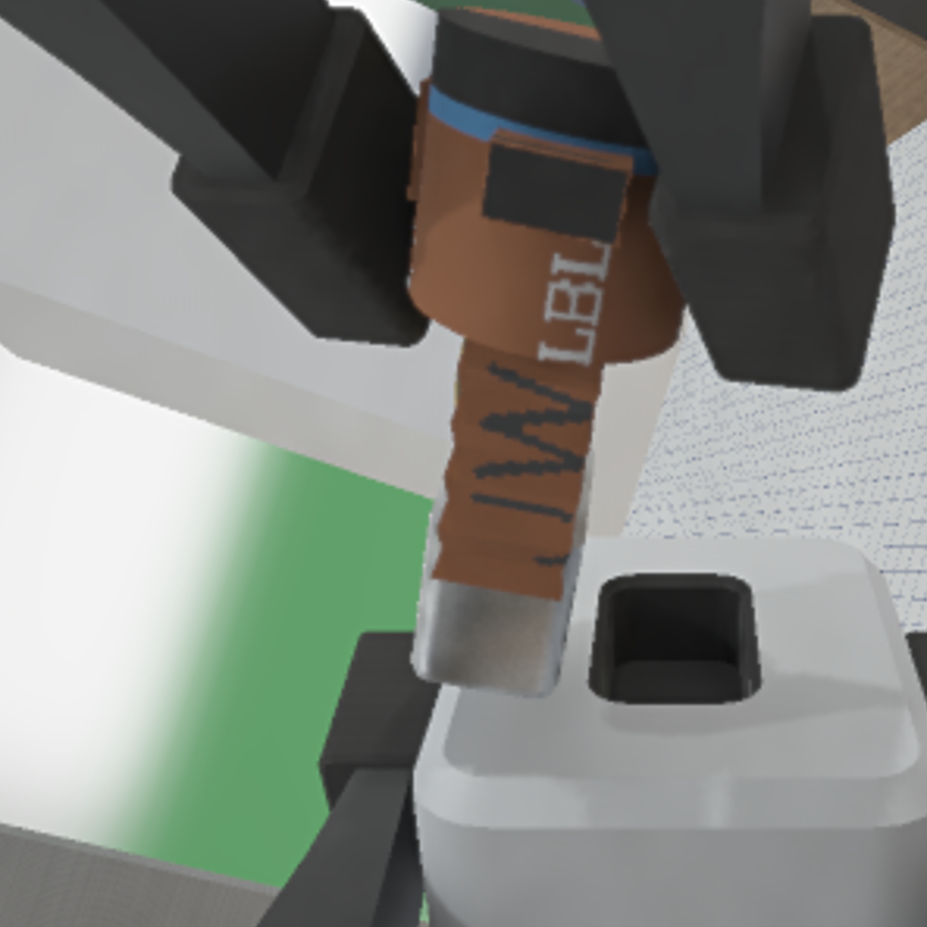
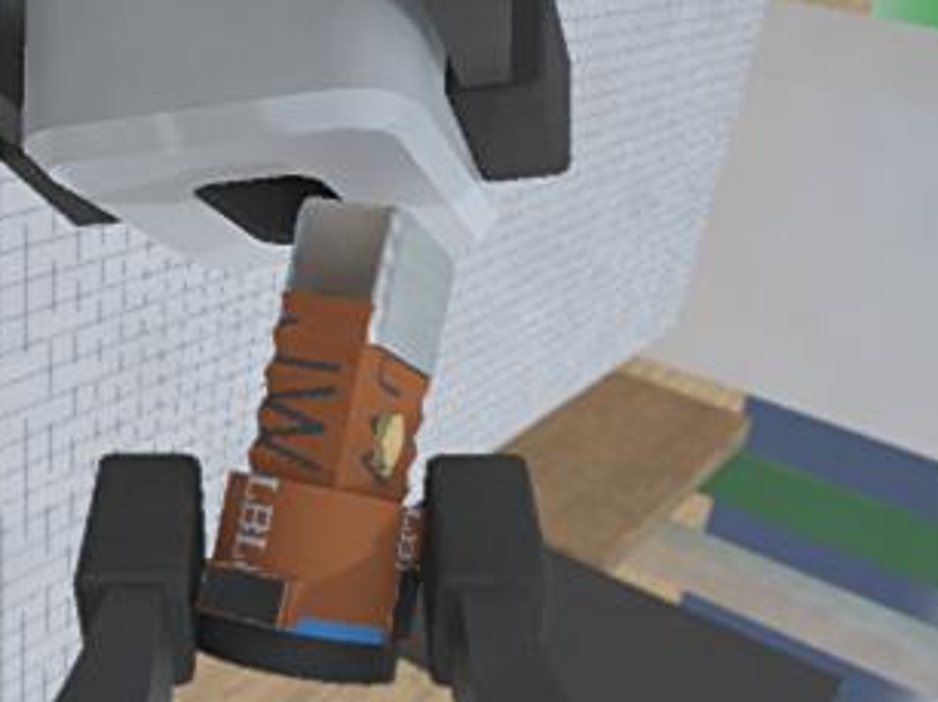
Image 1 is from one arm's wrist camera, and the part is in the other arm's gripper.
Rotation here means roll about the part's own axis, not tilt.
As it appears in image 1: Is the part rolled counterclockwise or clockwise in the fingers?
Counterclockwise
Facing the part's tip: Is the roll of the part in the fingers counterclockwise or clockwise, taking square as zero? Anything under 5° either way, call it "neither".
Clockwise
